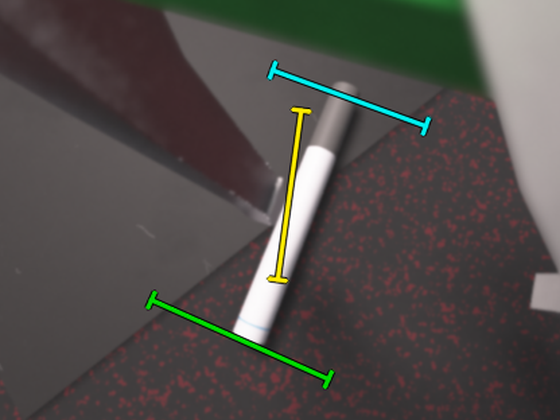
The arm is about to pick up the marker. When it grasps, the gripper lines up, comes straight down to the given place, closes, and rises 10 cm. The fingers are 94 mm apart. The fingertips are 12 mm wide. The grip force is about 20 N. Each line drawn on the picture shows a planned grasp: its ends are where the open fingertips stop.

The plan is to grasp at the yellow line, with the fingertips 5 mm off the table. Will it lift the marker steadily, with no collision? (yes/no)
no
